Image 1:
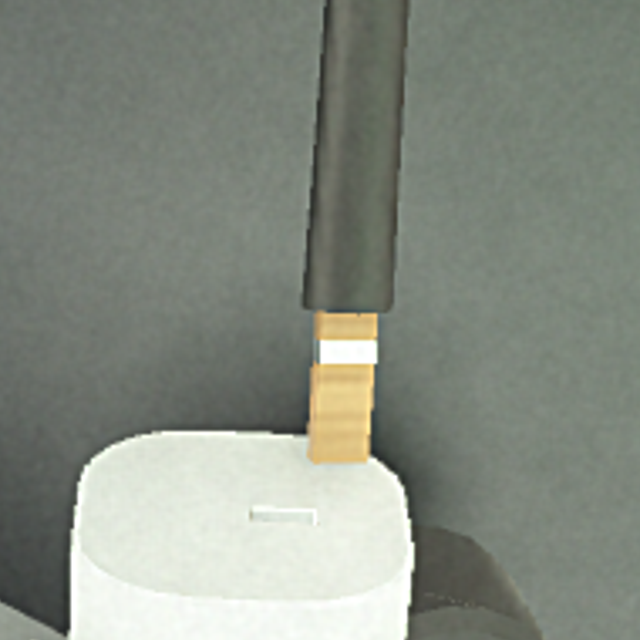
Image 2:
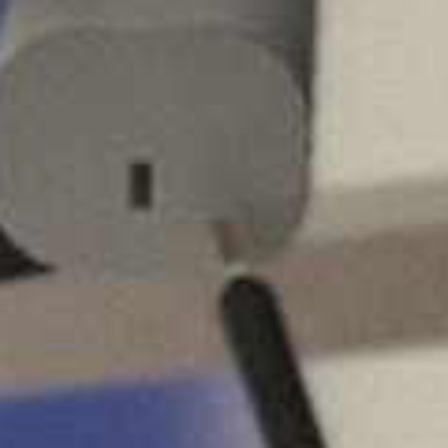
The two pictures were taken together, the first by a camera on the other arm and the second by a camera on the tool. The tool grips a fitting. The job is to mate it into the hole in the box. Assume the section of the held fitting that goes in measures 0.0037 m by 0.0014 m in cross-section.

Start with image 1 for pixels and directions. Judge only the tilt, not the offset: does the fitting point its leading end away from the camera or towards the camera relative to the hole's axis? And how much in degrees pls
13° towards
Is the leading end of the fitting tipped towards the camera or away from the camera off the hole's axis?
towards
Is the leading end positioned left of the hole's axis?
no
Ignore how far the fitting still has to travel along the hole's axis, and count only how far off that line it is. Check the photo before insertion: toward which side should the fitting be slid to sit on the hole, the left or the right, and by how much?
The left, 3 mm
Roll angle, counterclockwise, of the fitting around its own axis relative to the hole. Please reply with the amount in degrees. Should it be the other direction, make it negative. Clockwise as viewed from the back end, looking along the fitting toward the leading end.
14
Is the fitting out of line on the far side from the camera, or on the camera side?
On the far side from the camera, 6 mm.
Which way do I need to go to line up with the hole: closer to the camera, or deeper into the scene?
Closer to the camera.
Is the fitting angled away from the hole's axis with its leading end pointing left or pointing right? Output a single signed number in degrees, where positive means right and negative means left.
1
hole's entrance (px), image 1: (283, 515)
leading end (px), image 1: (337, 461)
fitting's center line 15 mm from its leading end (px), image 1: (352, 227)
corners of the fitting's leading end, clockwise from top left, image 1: (306, 459), (361, 458), (367, 463), (312, 464)
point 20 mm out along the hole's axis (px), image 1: (305, 208)
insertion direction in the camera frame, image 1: [-0.03, 0.89, 0.46]
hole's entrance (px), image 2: (141, 187)
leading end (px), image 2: (224, 238)
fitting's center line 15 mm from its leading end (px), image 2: (262, 349)
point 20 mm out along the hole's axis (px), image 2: (117, 337)
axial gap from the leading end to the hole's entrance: 1 mm
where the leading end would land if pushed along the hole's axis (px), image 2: (225, 231)
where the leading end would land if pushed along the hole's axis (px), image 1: (336, 474)
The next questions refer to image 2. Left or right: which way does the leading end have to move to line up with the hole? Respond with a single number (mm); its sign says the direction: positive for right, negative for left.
-6
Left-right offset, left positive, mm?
-6 mm
